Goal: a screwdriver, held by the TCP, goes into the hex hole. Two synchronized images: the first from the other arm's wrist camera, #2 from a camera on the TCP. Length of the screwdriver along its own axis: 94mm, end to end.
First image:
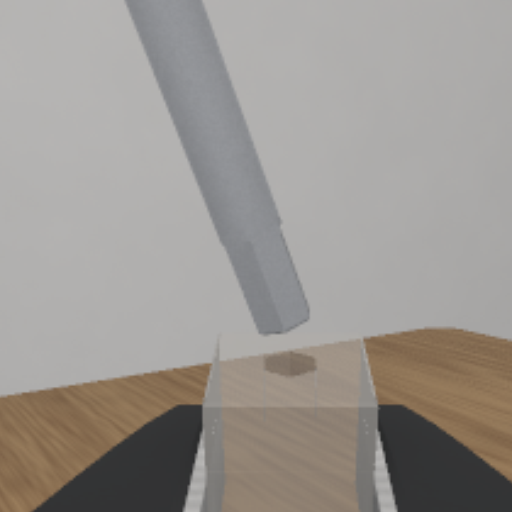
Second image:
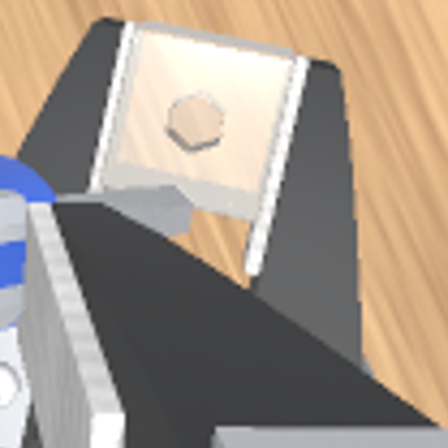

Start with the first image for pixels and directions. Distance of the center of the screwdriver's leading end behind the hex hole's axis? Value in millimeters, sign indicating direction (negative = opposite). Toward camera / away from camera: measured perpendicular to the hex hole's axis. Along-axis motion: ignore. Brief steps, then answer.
Leading end at (285, 323), hex hole at (290, 363)
Gap along the axis ≈ 9.0 mm
Pushed straight in, it lands at (285, 400)
Its miss has a component of 36.7 px toward the viewer
Scale that way ≈ 4.0 px/mm
Offset = 36.7 / 4.0 = 9.2 mm
Answer: -9.2
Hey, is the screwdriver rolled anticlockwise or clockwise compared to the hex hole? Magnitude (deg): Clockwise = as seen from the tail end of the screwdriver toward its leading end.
1° anticlockwise
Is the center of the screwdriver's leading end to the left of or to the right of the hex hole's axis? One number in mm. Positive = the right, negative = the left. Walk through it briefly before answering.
Leading end at (285, 323), hex hole at (290, 363)
Gap along the axis ≈ 9.0 mm
Pushed straight in, it lands at (285, 400)
Its miss has a component of 4.5 px to the left
Scale that way ≈ 8.81 px/mm
Offset = 4.5 / 8.81 = 0.5 mm
Answer: -0.5
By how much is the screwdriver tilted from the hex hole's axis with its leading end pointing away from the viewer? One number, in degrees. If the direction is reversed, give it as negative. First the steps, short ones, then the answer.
If it were straight, the screwdriver would be seen about 68° from end-on
It's seen about 70° from end-on
Its tail end leans 70 - 68 = 2° away from the viewer, so its leading end points toward the viewer
Answer: -2
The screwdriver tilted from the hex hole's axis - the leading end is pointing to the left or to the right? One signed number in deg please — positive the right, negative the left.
+19
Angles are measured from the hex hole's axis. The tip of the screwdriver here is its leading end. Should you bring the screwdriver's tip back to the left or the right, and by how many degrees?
The left, 19°
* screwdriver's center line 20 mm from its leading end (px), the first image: (213, 132)
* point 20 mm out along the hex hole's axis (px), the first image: (290, 196)
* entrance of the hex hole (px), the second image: (195, 124)
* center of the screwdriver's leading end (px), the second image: (169, 211)
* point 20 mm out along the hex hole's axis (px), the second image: (187, 145)
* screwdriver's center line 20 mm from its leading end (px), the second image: (92, 223)
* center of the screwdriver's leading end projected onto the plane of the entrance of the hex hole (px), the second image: (174, 198)
